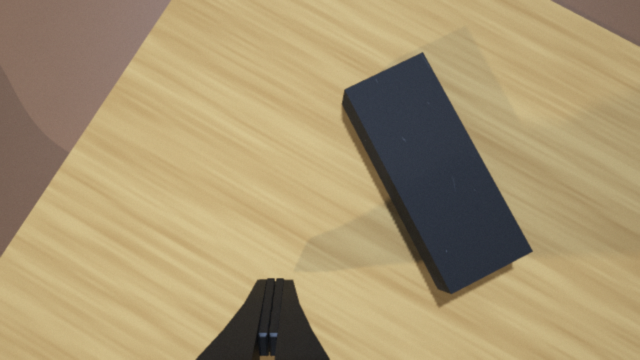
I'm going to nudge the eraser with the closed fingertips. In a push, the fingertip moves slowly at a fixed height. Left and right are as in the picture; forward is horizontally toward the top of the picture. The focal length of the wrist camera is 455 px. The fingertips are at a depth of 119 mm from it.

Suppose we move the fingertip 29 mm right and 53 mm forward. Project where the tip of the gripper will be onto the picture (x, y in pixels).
(384, 94)

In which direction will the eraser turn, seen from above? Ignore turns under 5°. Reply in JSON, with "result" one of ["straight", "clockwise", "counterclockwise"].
{"result": "clockwise"}

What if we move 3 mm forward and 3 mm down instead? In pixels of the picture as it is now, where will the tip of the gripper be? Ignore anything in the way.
(277, 275)

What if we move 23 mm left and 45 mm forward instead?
(193, 120)
